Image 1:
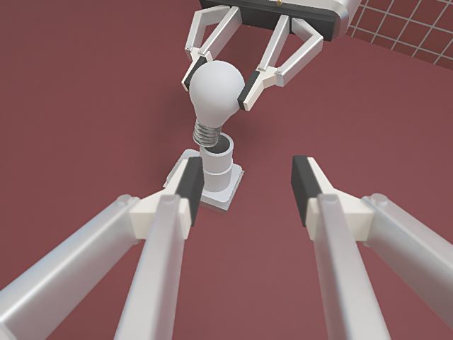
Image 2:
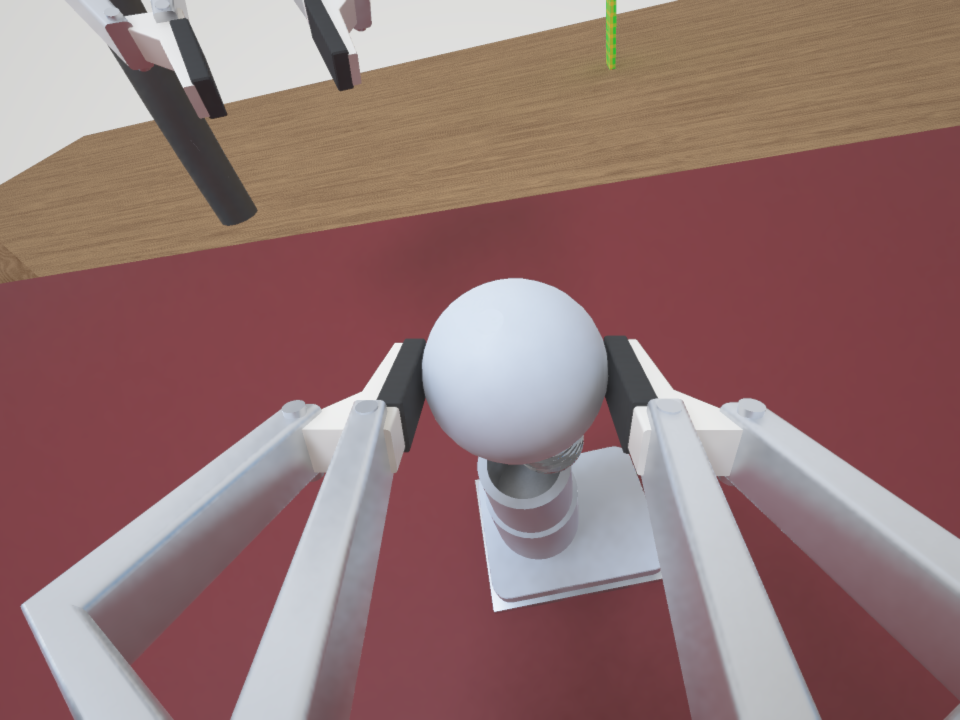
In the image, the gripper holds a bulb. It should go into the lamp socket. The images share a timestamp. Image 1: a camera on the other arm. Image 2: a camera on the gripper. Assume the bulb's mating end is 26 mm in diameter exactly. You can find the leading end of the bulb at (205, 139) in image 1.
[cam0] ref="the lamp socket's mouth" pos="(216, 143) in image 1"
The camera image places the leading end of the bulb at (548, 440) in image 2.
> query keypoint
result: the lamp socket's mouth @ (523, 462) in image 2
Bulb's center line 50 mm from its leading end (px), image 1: (216, 96)
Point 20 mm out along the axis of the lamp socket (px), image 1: (217, 128)
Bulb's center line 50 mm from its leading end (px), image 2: (518, 380)
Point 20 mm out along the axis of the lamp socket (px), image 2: (517, 437)
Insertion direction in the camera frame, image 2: [0.18, 0.60, 0.78]
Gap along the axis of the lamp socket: 5.3 mm
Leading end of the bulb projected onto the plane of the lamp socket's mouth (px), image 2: (549, 446)
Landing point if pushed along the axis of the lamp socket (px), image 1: (205, 142)
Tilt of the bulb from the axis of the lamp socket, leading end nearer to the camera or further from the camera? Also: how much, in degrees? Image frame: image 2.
Further, 7°
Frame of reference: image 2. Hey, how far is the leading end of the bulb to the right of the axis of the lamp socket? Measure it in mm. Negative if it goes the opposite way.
10.6
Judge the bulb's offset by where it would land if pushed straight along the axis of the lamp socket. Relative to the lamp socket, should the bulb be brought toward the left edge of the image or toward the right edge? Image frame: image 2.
It should be brought toward the left edge.
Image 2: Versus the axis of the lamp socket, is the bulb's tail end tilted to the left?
Yes
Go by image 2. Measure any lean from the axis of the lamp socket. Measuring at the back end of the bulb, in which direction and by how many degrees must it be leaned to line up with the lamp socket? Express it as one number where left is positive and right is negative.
-7°
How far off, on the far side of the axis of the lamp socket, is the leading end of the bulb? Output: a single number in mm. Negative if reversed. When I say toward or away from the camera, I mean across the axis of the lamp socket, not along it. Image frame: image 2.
4.5
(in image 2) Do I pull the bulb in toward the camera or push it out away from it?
Pull it in toward the camera, 4.5 mm.
